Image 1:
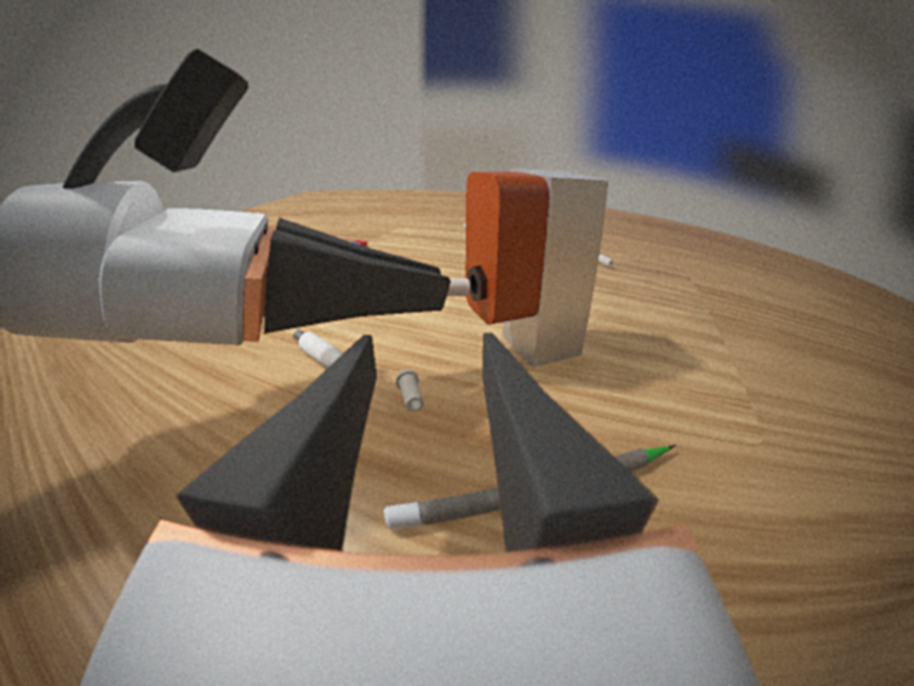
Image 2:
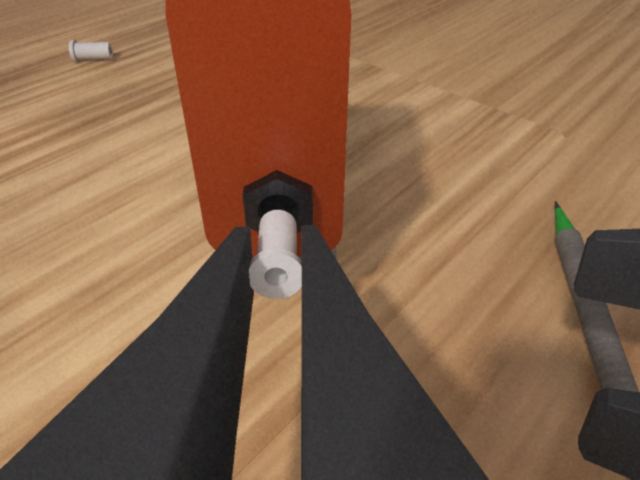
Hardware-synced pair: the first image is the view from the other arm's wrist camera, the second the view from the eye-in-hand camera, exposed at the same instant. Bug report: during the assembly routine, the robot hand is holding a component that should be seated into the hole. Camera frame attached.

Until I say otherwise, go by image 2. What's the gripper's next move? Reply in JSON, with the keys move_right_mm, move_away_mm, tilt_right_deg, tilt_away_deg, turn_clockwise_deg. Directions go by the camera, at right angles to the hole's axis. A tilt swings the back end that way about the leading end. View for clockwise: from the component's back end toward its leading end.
{"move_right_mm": 0.0, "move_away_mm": -1.1, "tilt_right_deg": 0, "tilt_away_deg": 9, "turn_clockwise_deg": 0}
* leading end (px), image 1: (465,287)
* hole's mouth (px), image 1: (473,284)
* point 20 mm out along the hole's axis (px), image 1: (436,289)
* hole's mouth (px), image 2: (278,211)
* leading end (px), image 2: (278,225)
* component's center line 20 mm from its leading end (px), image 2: (276,274)
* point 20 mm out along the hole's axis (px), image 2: (276,267)
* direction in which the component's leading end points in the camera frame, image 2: [-0.04, -0.54, 0.84]
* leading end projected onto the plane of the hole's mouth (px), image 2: (278,214)
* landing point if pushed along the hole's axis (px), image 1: (473,286)
